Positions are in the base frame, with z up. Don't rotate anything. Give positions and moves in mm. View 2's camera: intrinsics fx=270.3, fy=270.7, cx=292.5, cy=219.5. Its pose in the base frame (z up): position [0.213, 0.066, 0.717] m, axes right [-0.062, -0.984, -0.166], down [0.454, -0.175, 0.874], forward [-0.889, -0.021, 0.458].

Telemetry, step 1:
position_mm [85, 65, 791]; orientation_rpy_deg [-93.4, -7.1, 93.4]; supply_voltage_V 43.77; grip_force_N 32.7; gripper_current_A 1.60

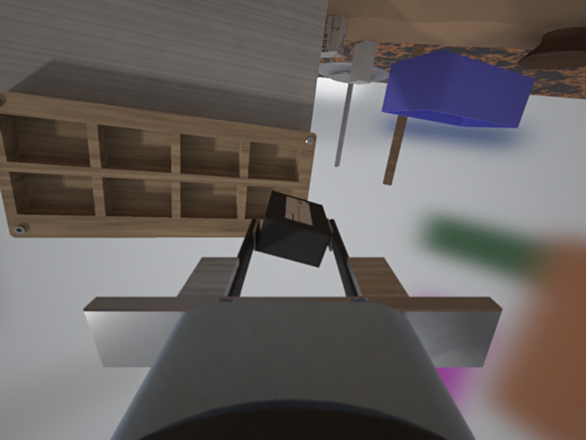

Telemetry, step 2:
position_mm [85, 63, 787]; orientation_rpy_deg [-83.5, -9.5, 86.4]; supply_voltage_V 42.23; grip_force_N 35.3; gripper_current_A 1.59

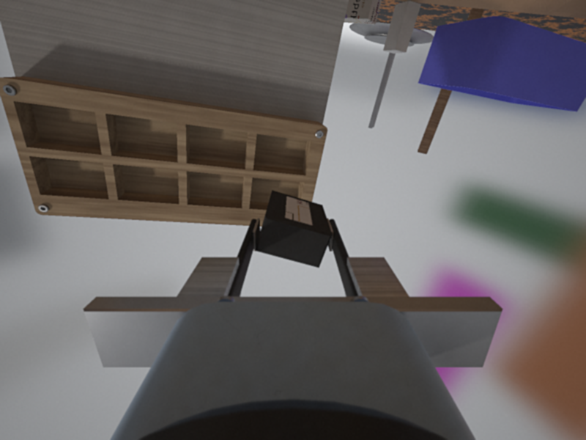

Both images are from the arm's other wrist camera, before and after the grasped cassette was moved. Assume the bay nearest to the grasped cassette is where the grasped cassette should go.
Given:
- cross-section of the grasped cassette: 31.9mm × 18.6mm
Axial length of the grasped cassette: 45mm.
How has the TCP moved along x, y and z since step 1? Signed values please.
[0, -2, -4]
